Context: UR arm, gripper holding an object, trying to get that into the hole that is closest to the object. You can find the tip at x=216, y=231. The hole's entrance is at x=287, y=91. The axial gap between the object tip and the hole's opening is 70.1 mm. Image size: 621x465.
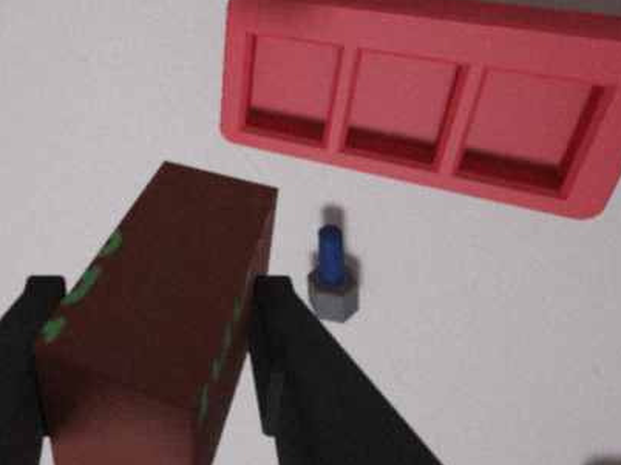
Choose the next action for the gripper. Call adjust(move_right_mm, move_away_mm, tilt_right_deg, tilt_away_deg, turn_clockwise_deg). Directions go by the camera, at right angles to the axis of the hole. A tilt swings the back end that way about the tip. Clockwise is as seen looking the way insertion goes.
adjust(0.9, 0.8, 0, 0, 0)
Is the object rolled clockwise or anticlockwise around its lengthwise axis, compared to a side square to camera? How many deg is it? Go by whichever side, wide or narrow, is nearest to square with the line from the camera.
16 deg anticlockwise
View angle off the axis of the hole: 28 deg
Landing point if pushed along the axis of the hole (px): x=285, y=88
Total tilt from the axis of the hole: 0 deg
